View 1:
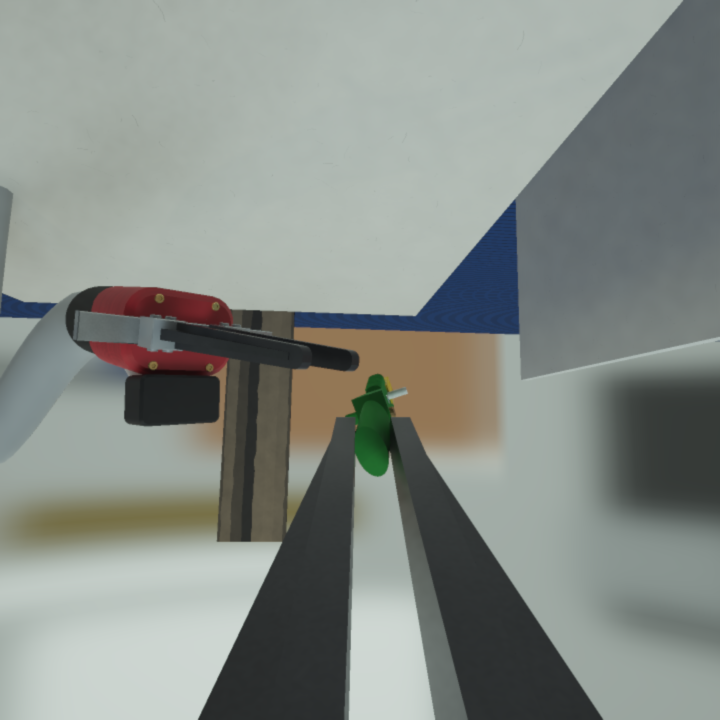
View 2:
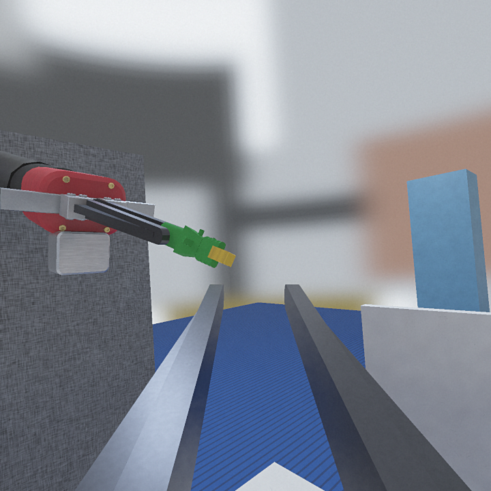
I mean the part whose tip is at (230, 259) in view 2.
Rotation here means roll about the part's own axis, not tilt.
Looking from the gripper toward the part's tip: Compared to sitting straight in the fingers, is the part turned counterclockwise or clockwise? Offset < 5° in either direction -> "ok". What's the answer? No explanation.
Counterclockwise

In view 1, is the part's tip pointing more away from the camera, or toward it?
Away

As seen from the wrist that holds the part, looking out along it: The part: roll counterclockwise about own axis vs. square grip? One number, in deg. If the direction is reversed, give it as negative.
20

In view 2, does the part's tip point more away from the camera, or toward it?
Toward
